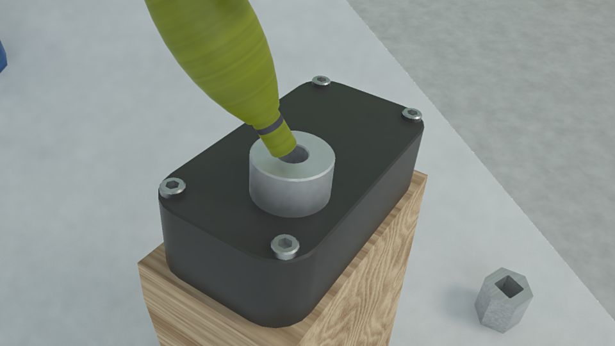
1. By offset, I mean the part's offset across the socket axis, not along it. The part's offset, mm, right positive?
-1.9 mm
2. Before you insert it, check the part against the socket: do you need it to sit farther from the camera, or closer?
Farther
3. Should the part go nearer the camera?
No
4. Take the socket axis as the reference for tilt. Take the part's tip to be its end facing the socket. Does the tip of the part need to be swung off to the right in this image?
No.
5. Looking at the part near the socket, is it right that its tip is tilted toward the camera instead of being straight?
Yes
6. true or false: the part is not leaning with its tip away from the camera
true
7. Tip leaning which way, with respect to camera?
Toward the camera.
